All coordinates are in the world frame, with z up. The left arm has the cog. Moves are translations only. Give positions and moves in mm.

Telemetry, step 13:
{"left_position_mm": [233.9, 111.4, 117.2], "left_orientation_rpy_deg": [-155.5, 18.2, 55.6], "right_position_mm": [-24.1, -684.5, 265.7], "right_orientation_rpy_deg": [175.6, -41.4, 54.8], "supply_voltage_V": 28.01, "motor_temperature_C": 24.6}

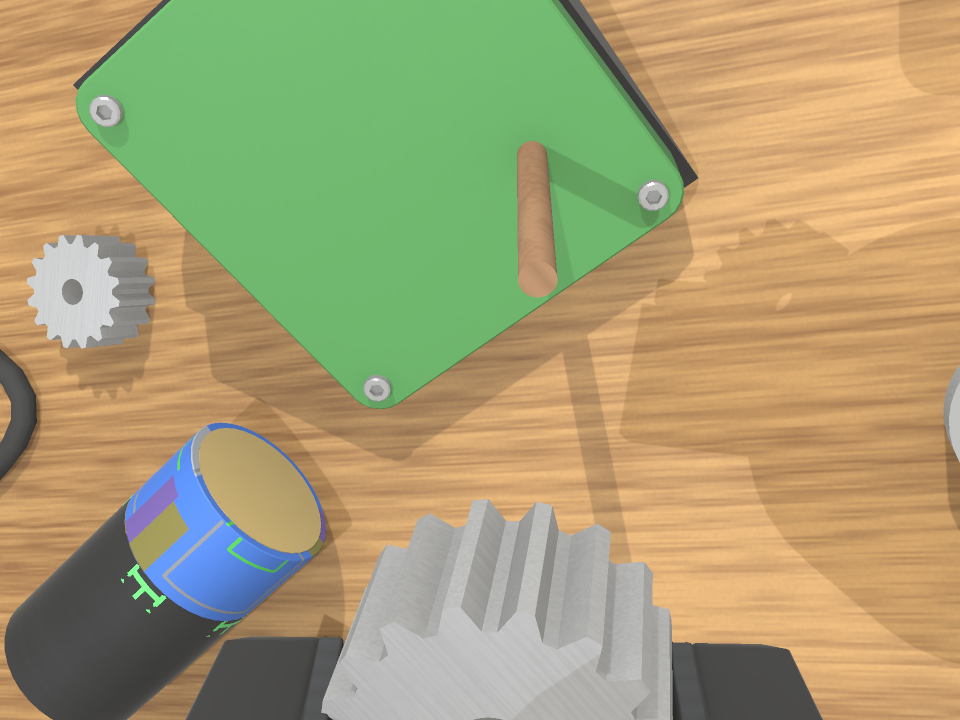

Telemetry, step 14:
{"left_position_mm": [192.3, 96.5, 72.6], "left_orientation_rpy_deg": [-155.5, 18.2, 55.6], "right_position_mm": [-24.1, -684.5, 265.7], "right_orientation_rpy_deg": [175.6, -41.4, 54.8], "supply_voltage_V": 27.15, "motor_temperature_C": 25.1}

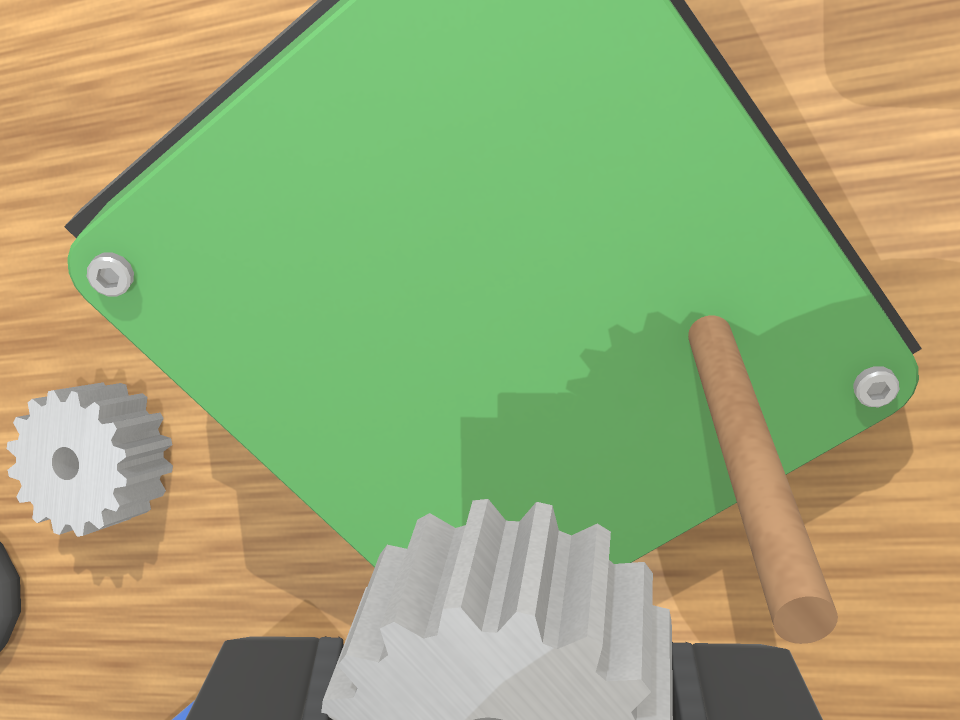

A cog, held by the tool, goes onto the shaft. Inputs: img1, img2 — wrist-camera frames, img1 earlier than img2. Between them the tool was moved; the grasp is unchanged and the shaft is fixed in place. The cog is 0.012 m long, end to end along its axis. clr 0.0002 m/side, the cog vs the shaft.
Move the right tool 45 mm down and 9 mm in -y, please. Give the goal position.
[-24.1, -693.5, 220.7]

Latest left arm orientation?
[-155.5, 18.2, 55.6]
